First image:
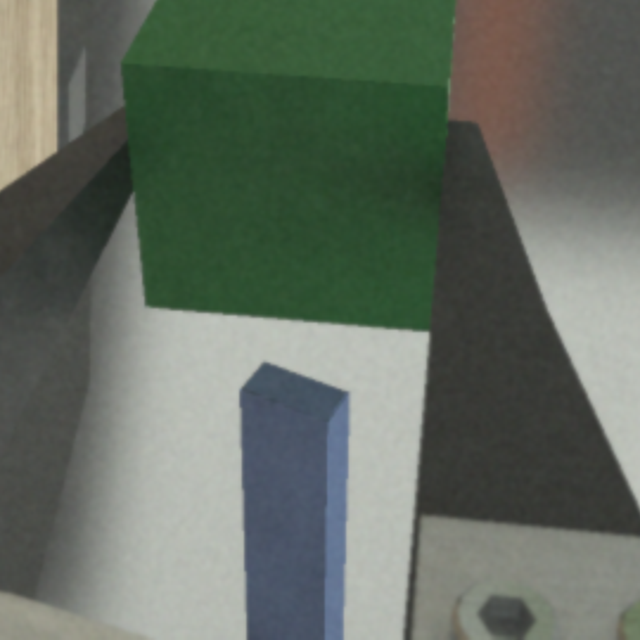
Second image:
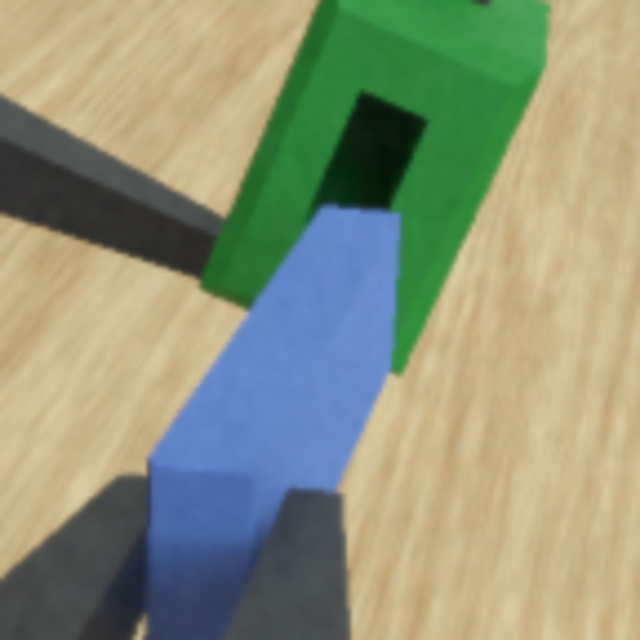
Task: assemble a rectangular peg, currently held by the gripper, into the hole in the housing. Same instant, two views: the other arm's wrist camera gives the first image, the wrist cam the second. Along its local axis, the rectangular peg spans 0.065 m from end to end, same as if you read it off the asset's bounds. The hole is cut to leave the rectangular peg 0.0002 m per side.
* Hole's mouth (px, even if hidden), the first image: [313, 275]
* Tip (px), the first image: [294, 389]
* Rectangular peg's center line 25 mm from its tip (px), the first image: [294, 509]
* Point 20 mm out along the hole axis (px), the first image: [313, 382]
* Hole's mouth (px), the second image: [365, 171]
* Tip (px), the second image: [357, 287]
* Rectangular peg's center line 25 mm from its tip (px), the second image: [309, 373]
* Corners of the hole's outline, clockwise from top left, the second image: [360, 89], [429, 119], [370, 251], [302, 222]
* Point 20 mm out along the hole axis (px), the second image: [345, 226]
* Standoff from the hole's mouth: 25.2 mm
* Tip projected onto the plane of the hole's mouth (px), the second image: [381, 212]
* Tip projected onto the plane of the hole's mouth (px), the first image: [292, 258]
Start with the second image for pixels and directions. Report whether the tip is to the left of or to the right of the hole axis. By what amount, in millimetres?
2.9 mm right
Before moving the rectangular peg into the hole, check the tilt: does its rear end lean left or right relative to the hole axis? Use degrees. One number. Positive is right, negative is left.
-4
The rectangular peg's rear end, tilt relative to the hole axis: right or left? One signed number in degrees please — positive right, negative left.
-4
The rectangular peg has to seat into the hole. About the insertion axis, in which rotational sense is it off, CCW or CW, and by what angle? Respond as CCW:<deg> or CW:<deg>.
CCW:20
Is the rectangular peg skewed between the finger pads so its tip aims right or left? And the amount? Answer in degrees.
3° right
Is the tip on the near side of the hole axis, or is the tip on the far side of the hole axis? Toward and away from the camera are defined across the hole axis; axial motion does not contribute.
Far side
